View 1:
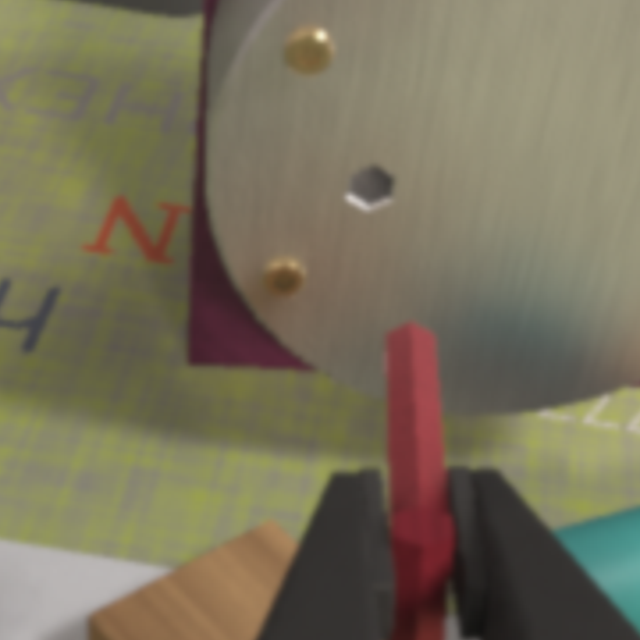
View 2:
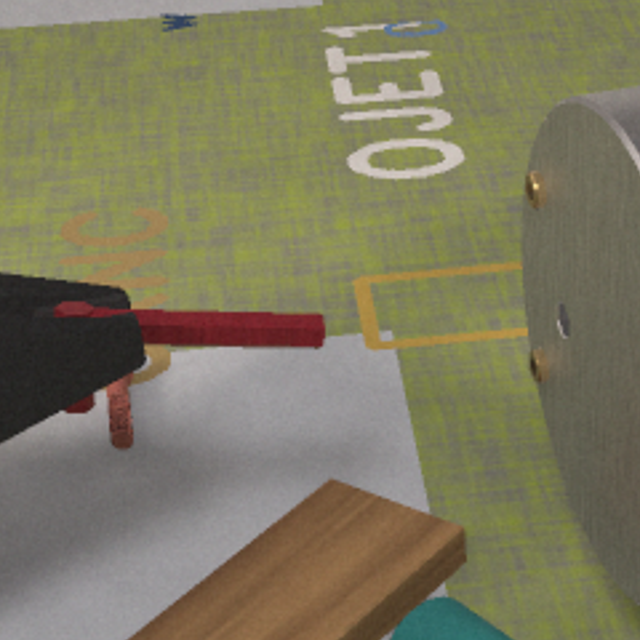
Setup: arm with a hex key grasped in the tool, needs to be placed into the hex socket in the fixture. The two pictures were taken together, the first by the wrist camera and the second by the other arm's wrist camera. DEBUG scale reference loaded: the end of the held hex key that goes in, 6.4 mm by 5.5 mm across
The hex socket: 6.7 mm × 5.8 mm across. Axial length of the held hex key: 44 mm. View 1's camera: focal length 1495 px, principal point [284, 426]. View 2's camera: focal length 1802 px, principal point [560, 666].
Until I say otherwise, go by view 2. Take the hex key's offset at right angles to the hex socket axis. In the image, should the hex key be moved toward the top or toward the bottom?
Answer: Bottom
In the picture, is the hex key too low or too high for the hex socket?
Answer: It's too high in the picture.
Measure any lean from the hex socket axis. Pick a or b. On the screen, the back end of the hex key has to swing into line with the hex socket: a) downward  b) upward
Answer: a
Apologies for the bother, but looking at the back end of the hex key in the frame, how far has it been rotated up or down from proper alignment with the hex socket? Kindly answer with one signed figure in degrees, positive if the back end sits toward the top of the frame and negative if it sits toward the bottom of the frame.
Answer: +11°
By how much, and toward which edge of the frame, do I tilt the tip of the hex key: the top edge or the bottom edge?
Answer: 11° toward the top edge
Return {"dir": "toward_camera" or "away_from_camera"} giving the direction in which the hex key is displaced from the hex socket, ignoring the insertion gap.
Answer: {"dir": "toward_camera"}
